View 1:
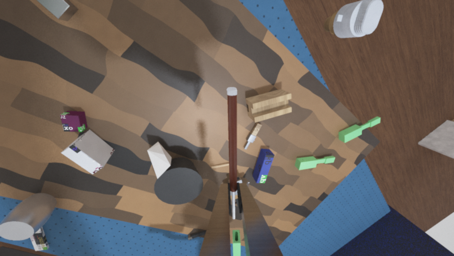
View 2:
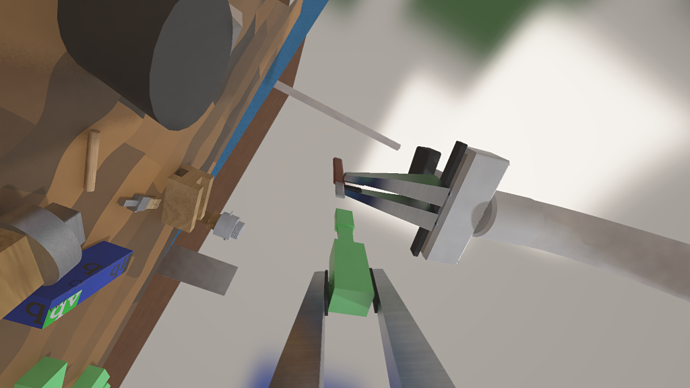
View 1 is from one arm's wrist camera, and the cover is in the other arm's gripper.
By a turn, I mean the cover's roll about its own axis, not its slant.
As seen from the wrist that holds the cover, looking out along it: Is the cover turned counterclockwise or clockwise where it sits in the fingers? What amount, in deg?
Clockwise, 15 degrees
